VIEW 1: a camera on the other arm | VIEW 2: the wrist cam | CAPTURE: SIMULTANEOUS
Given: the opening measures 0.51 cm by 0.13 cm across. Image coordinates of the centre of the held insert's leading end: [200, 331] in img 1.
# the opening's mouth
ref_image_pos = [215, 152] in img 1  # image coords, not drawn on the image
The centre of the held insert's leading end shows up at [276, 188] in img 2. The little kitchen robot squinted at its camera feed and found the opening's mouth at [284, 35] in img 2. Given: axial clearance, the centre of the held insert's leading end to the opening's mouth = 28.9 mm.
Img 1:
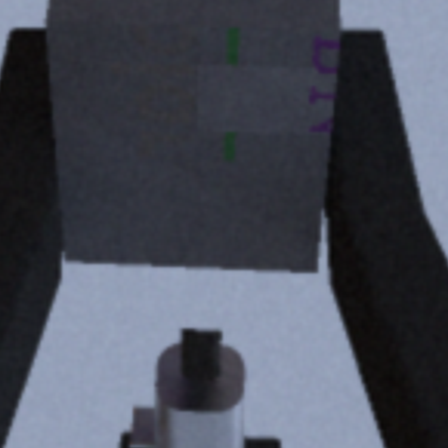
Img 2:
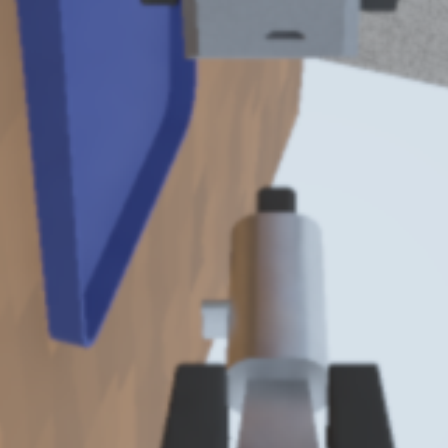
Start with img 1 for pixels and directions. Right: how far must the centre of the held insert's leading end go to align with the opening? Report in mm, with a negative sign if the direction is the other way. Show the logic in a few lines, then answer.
Tip at [200, 331], opening at [215, 152]
Gap along the axis ≈ 28.9 mm
Pushed straight in, it lands at [203, 158]
Its miss has a component of 11.6 px left
Scale that way ≈ 10.41 px/mm
Offset = 11.6 / 10.41 = 1.1 mm
Answer: 1.1
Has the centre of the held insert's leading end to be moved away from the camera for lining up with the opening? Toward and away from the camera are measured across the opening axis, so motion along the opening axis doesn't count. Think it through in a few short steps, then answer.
Img 1: tip at [200, 331], opening at [215, 152]
Img 2: tip at [276, 188], opening at [284, 35]
Let g be the gap along the axis, d the offset away from img 1's camera, and s the offset to the right in img 1
s ≈ -1.1 mm
In img 1 it looks 19.5 mm out along the axis: 0.66 g - 0.75 d = 19.5
In img 2 it looks 17.0 mm out along the axis: 0.61 g + 0.79 d + 0.03 s = 17.0
Solving: g = 28.8 mm, d = -0.7 mm
Answer: yes
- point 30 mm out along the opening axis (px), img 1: [211, 332]
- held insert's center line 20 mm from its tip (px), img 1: [199, 430]
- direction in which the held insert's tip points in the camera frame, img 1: [-0.01, -0.71, -0.70]
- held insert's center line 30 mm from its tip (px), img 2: [277, 393]
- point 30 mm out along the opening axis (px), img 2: [286, 200]
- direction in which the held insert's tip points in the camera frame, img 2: [-0.01, -0.77, 0.64]
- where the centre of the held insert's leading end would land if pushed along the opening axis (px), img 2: [275, 30]
